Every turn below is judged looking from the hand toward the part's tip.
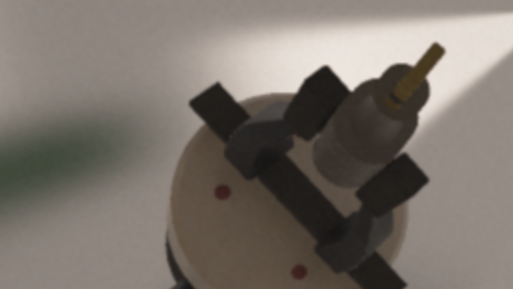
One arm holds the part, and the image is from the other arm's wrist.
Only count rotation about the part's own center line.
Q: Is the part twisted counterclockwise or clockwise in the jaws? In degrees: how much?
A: clockwise, 10°
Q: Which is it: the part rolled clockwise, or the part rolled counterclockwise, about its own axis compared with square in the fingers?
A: clockwise
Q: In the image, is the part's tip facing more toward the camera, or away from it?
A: toward
